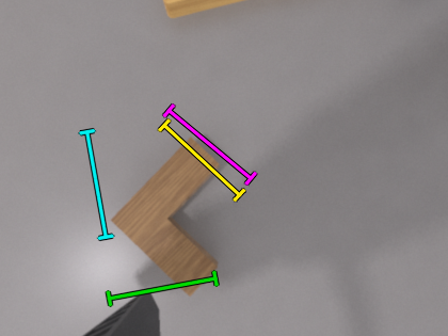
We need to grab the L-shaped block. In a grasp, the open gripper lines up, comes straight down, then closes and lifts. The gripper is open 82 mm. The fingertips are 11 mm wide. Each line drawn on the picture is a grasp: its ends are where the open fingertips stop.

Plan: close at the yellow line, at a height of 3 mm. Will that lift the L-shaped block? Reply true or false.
true
